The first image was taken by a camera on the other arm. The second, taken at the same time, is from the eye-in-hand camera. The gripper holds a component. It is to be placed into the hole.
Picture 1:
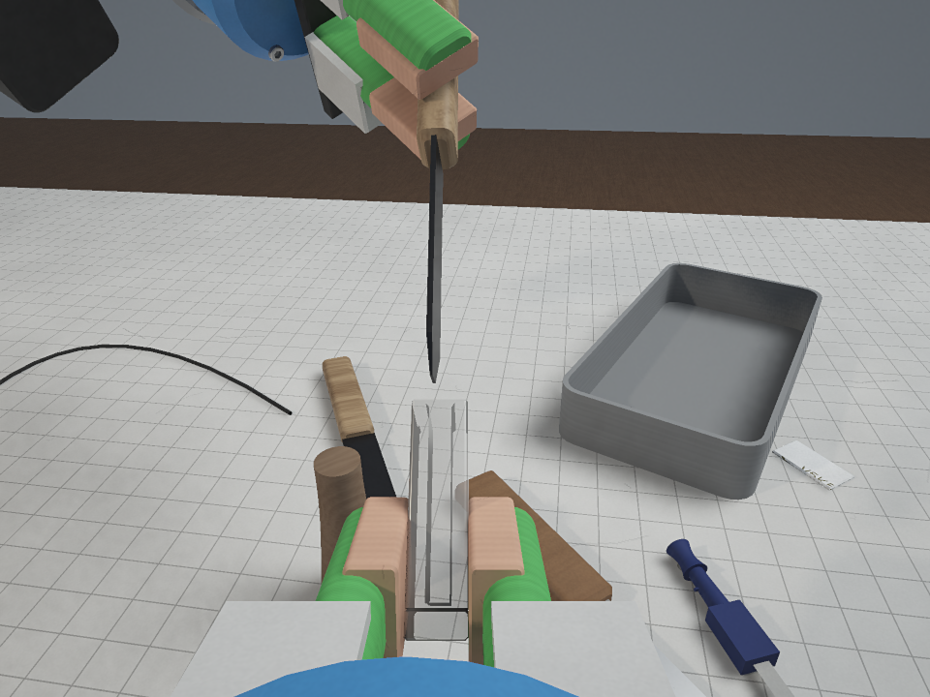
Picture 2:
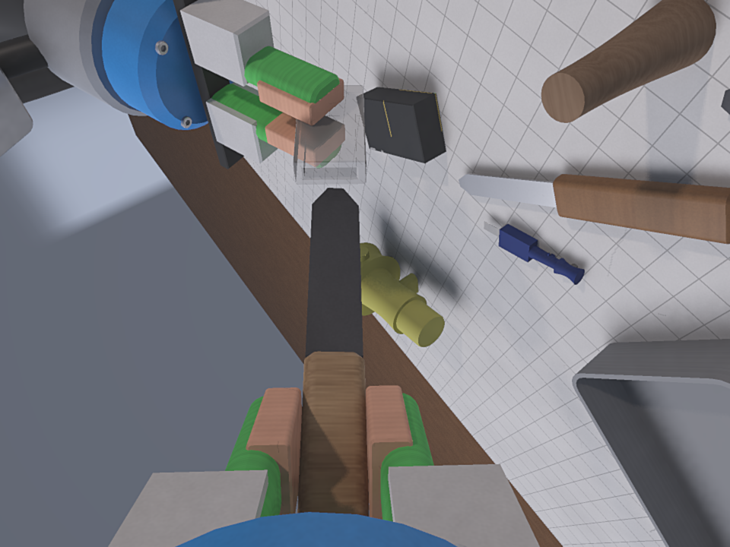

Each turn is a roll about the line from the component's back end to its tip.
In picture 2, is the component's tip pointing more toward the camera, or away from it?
away
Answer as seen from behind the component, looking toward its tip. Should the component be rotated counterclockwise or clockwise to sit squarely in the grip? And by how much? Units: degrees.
counterclockwise, 4.5°
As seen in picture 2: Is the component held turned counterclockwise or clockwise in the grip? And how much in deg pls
clockwise, 4.5°
